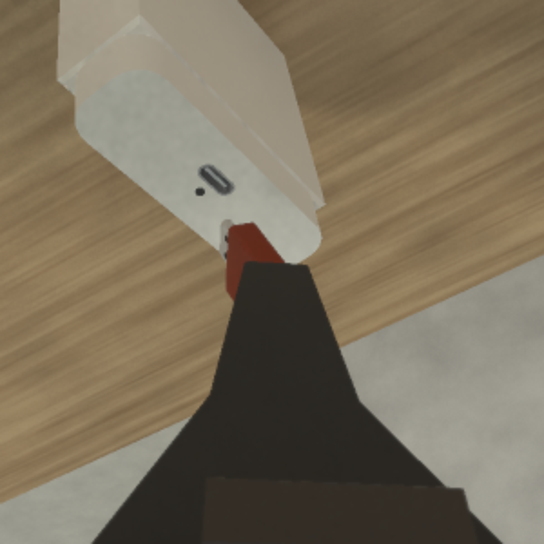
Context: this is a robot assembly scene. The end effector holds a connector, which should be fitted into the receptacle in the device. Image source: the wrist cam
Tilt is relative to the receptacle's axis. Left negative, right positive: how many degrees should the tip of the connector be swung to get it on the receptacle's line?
16°

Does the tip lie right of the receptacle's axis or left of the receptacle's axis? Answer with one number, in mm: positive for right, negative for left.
0

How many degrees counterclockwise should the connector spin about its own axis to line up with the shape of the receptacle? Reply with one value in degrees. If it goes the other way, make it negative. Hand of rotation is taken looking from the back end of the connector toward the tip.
43

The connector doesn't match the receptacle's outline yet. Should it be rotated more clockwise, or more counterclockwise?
It should be rotated more counterclockwise.

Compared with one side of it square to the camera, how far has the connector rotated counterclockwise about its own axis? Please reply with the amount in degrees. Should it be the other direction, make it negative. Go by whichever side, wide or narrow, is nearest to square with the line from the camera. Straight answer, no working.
-32

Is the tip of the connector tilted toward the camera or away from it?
away

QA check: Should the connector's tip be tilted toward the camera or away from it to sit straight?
The tip should be tilted 10° toward the camera.
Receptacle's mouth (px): (216,180)
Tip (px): (225,237)
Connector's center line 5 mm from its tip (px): (235,250)
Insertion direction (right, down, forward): [-0.15, -0.75, 0.65]
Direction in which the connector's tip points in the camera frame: [-0.40, -0.56, 0.73]

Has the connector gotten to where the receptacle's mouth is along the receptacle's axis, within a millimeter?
No
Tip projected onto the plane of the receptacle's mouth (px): (216,180)
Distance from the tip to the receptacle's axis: 0 mm
